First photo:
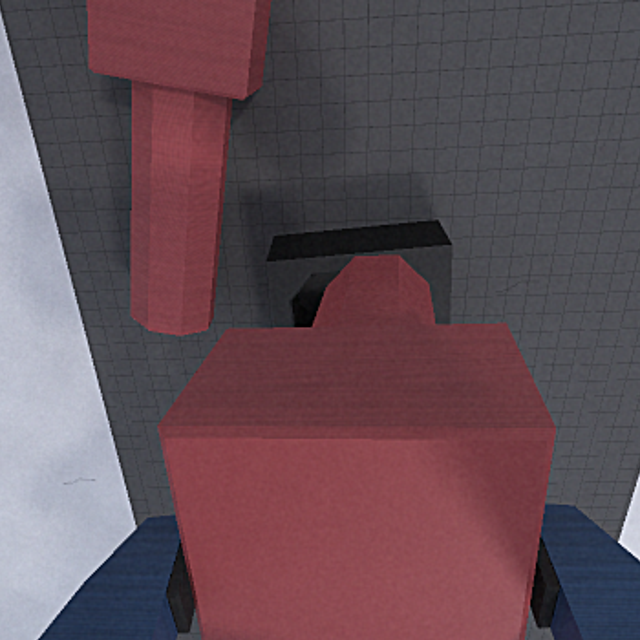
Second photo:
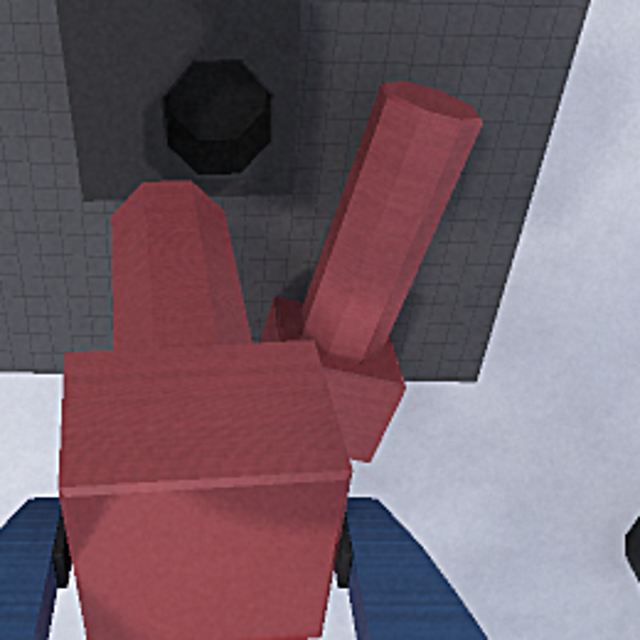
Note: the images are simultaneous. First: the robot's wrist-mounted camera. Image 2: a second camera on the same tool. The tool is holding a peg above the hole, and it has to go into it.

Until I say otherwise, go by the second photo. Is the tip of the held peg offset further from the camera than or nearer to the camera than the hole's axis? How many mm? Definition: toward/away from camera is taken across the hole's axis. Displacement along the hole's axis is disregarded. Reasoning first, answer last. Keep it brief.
The second photo: tip at (168, 233), hole at (218, 121)
The first photo: tip at (377, 305), hole at (334, 314)
Let g be the gap along the axis, d the offset away from the second photo's camera, and s the offset to the right in the second photo
s ≈ -12.6 mm
In the second photo it looks 26.0 mm out along the axis: 0.3 g + 0.95 d + 0.08 s = 26.0
In the first photo it looks -2.5 mm out along the axis: 0.38 g - 0.93 d = -2.5
Solving: g = 35.5 mm, d = 17.2 mm
Final answer: 17.2 mm further

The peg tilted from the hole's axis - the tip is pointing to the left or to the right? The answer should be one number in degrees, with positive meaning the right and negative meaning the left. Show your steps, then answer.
Tip at (168, 233)
50 mm back along its center line: (181, 345)
If it were straight, that would be at (161, 331)
The difference has a component of 20.4 px to the right
At about 4.52 px/mm, that's 20.4 / 4.52 = 4.5 mm
Its tail end leans asin(4.5 / 50) = 5° that way, so its tip points to the left
Final answer: -5

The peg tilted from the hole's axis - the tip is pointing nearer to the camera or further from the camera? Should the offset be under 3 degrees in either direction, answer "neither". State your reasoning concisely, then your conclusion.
Tip at (168, 233)
50 mm back along its center line: (181, 345)
If it were straight, that would be at (161, 331)
The difference has a component of 13.9 px further from the camera
At about 3.97 px/mm, that's 13.9 / 3.97 = 3.5 mm
Its tail end leans asin(3.5 / 50) = 4° that way, so its tip points nearer to the camera
Final answer: Nearer
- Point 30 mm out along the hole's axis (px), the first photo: (334, 350)
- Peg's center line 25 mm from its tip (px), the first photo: (374, 334)
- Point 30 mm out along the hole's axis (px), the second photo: (219, 160)
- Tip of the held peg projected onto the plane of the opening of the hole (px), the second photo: (172, 182)
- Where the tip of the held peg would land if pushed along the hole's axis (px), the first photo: (370, 266)

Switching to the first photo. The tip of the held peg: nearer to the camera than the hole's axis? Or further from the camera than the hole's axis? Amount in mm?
16.2 mm nearer

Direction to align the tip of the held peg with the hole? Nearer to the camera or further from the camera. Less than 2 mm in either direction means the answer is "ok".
Further
